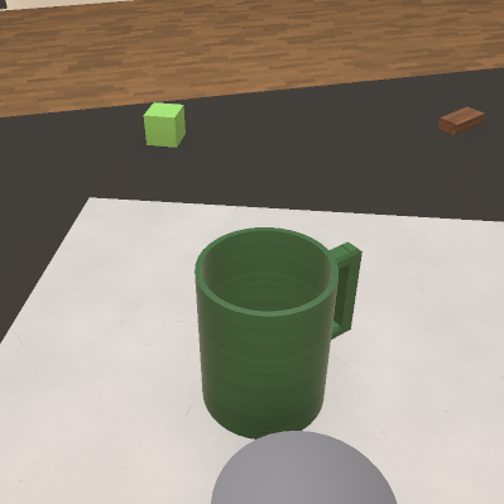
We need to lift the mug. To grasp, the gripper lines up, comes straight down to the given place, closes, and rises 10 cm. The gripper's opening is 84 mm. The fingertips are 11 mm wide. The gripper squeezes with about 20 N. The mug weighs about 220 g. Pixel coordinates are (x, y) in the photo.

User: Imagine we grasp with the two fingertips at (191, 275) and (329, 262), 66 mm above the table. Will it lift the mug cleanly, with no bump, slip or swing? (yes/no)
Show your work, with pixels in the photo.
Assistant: Way in: a finger hits the mug at (344, 244).
Answer: no
